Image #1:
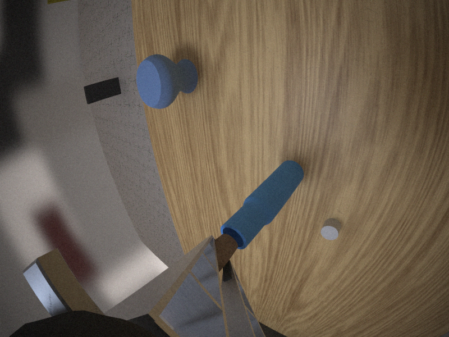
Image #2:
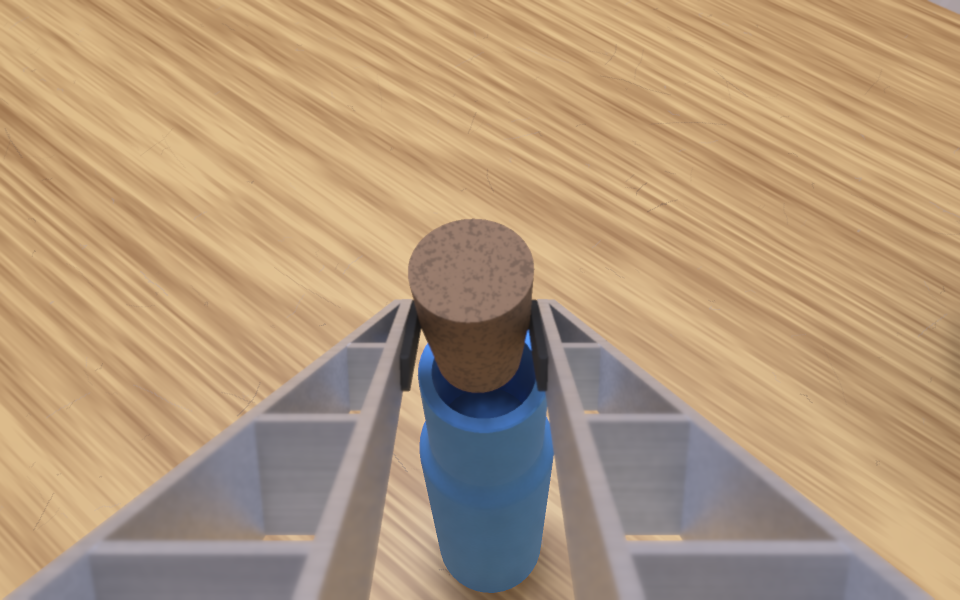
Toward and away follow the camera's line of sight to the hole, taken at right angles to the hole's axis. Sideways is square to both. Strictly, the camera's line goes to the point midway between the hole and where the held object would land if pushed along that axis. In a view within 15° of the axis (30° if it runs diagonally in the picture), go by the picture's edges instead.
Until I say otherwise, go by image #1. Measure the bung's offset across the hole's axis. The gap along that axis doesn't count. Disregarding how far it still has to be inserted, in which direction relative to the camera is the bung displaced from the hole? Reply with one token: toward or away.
away

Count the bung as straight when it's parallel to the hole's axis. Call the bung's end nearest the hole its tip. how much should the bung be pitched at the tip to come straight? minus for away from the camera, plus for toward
-2°
